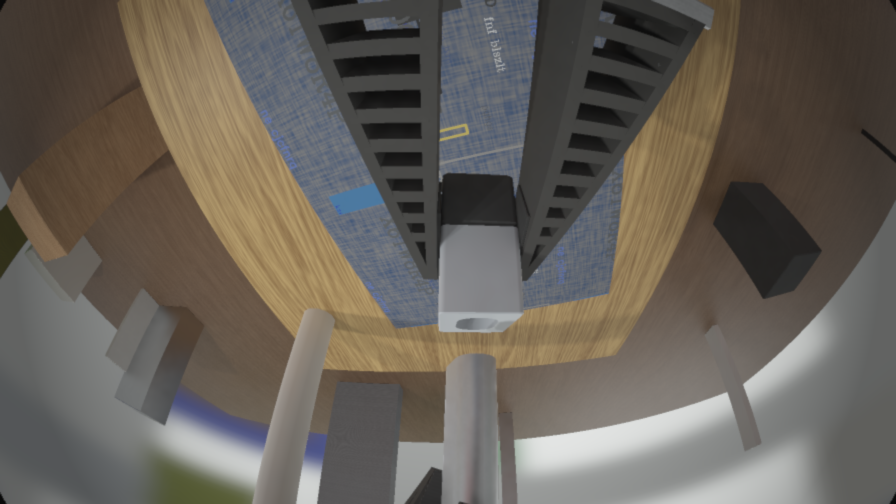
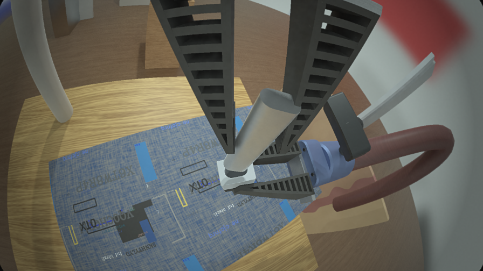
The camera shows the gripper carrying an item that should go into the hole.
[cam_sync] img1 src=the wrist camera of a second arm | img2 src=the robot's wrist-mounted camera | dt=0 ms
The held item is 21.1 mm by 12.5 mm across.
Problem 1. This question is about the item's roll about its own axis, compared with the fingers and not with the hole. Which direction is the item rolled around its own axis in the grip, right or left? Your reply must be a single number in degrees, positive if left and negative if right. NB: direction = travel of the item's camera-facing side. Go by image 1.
-2
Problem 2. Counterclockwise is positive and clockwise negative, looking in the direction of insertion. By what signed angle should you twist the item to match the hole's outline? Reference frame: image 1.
+15°
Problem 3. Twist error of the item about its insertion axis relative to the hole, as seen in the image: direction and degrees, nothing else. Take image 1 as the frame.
clockwise 15°
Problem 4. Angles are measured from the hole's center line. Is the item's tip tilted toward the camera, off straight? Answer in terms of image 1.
No.
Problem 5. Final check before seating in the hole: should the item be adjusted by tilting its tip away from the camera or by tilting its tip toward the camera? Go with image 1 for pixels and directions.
It should be adjusted by tilting its tip 16° toward the camera.
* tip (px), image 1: (470, 364)
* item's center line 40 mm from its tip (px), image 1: (468, 492)
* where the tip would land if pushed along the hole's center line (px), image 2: (235, 168)
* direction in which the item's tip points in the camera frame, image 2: [-0.28, 0.48, 0.83]
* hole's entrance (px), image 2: (236, 170)
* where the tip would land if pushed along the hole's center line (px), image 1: (470, 324)
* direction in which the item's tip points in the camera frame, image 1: [0.03, -0.77, 0.63]
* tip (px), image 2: (235, 164)
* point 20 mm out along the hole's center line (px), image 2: (235, 164)
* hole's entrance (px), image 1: (476, 324)
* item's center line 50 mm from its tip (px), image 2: (256, 136)
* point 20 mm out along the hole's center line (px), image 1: (476, 386)
